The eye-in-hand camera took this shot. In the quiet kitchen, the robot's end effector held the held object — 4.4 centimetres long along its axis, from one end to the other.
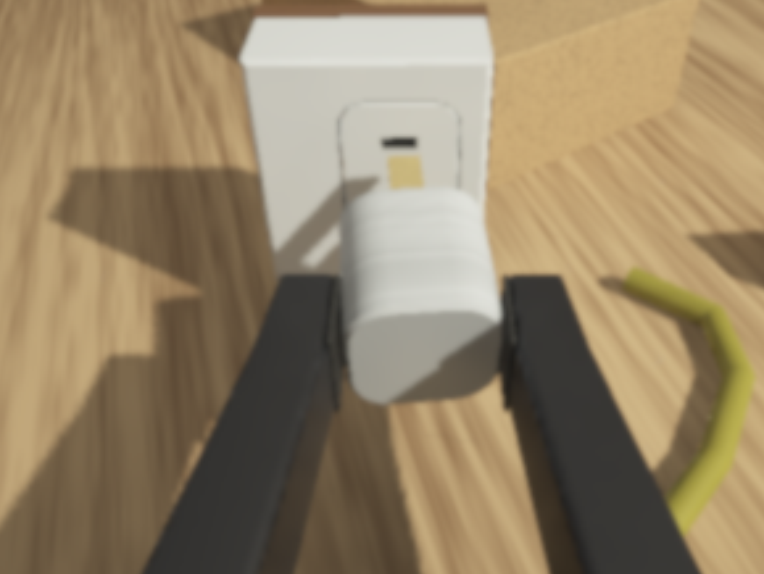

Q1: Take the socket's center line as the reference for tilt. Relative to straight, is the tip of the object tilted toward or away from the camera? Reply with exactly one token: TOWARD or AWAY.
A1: TOWARD
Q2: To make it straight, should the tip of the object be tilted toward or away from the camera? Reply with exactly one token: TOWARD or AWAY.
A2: AWAY
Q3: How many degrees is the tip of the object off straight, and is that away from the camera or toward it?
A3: 8°, toward the camera
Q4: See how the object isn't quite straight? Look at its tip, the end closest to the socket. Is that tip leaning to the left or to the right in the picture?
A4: Left
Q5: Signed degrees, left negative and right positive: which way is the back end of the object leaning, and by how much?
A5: +5°
